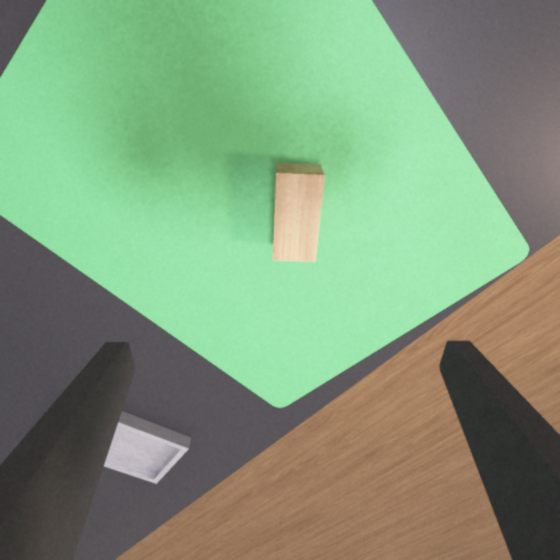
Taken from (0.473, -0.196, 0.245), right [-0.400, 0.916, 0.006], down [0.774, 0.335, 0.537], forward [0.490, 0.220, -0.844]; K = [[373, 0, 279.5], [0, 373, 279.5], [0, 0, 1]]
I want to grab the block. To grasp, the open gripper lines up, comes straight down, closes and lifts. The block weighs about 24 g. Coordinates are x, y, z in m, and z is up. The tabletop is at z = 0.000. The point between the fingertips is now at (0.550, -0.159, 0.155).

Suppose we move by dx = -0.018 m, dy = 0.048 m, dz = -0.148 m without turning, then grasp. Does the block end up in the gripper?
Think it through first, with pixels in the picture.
Open fingertips: (282, 201) and (434, 200)
Their height above the table: 0.007 m
Way in: a finger hits the block at (281, 201).
Answer: No
